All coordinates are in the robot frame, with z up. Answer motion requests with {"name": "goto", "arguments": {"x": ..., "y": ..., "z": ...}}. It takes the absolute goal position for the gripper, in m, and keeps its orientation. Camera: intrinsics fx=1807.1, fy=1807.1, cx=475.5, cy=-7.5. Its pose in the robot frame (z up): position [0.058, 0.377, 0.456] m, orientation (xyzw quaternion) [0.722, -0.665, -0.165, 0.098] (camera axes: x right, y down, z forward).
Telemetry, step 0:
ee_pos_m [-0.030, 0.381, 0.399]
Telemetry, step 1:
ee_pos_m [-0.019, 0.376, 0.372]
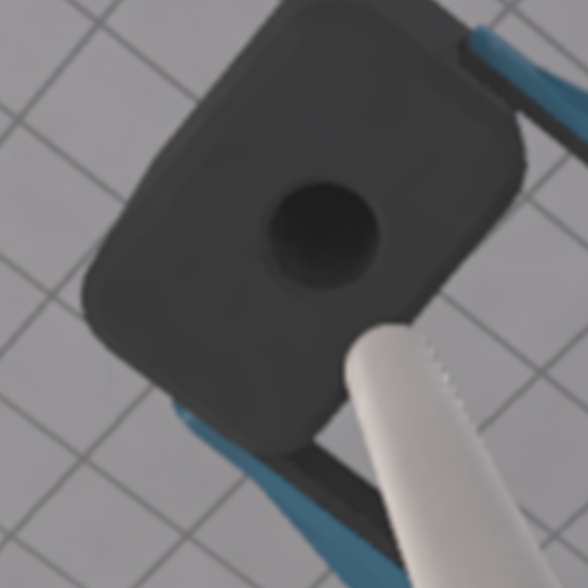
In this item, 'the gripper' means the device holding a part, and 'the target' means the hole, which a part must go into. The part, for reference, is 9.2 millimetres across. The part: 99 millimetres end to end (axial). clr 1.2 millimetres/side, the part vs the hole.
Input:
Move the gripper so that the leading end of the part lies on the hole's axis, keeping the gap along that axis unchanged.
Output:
{"name": "goto", "arguments": {"x": -0.009, "y": 0.384, "z": 0.371}}

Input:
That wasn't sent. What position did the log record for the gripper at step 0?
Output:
[-0.030, 0.381, 0.399]
